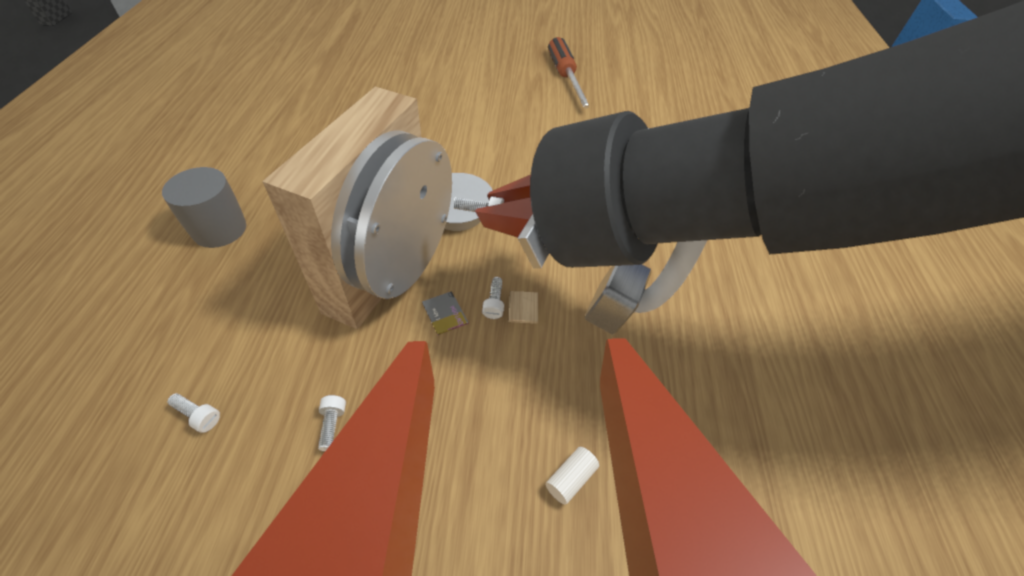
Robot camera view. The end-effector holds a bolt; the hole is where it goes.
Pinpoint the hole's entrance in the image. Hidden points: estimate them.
[423, 192]
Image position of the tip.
[454, 203]
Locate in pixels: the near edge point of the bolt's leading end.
[453, 202]
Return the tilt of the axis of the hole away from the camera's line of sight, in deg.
64
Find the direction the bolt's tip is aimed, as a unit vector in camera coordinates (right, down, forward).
[-0.98, -0.18, 0.11]
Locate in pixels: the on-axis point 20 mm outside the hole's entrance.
[450, 201]
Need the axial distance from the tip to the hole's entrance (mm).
23.0
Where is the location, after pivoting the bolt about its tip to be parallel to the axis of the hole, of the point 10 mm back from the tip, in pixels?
[468, 207]
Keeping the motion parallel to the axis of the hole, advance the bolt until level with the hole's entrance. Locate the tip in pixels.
[423, 192]
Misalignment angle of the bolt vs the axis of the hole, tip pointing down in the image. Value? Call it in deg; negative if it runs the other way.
9
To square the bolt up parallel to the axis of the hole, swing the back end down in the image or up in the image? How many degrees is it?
9 deg down
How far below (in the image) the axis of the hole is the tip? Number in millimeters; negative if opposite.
0.2
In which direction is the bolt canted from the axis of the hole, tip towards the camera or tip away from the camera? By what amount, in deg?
8 deg towards
